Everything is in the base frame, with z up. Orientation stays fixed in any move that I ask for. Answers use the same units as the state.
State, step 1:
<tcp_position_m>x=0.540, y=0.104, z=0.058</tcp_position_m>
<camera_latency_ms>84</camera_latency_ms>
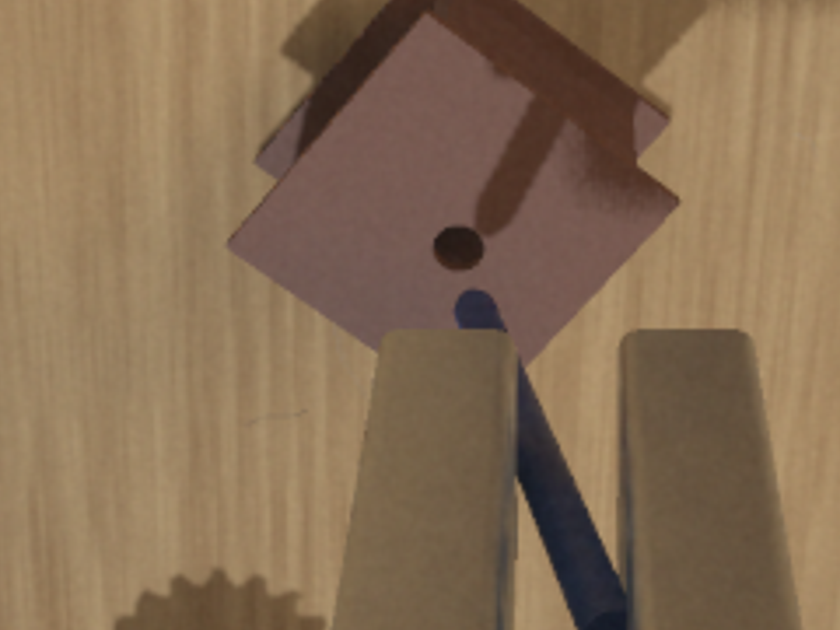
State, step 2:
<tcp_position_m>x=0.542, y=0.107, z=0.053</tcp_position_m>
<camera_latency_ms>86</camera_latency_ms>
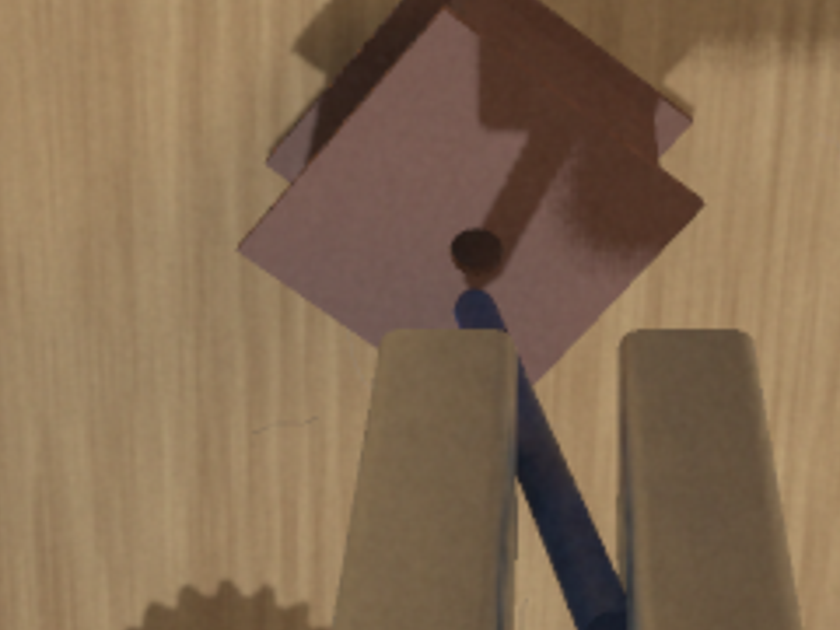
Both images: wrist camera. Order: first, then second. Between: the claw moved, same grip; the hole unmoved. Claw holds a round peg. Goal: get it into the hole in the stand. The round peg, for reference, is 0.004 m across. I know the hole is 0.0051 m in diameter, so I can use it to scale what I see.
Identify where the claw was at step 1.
x=0.540, y=0.104, z=0.058
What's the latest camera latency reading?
86 ms
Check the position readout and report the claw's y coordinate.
0.107 m
